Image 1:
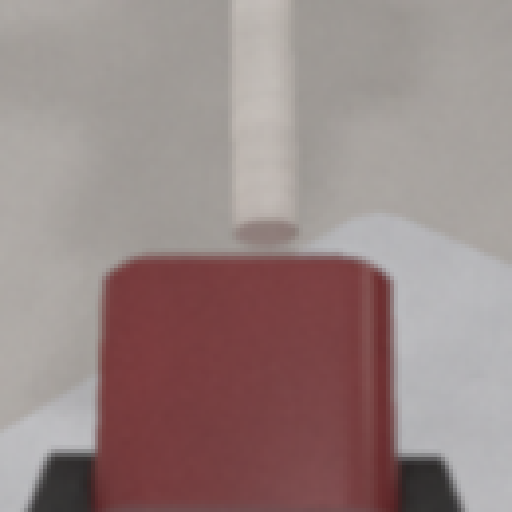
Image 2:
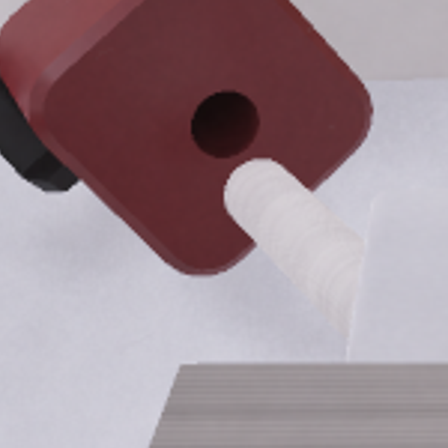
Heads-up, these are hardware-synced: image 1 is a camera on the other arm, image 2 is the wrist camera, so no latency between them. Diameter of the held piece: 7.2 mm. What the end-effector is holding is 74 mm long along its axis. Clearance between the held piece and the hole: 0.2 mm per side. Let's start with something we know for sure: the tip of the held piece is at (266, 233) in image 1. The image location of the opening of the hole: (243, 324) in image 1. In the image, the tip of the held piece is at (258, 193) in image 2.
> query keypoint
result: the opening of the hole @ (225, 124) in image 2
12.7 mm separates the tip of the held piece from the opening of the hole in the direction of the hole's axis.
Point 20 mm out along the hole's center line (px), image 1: (245, 162)
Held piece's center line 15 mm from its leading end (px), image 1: (264, 116)
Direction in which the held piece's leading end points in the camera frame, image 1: [0.00, 0.95, -0.32]
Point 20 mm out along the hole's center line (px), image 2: (277, 178)
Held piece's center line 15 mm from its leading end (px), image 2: (302, 236)
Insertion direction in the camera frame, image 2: [-0.41, -0.23, 0.88]
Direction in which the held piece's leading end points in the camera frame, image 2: [-0.42, -0.21, 0.88]
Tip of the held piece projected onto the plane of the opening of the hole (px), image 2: (226, 158)
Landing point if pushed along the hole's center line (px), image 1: (265, 336)
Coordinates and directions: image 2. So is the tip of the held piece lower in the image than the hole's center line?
Yes
